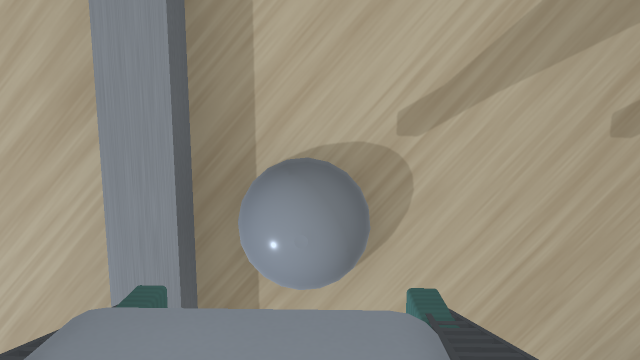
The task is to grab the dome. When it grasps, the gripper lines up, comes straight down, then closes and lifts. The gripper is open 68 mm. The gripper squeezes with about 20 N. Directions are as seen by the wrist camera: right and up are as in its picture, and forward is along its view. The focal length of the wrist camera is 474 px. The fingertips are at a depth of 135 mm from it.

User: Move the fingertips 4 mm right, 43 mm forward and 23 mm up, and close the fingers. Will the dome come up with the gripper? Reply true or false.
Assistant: false

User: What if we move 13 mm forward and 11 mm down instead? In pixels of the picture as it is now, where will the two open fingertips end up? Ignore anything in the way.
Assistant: (181, 323) and (398, 325)

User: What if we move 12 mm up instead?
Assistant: (167, 259) and (405, 261)

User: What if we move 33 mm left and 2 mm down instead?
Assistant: (51, 306) and (289, 308)
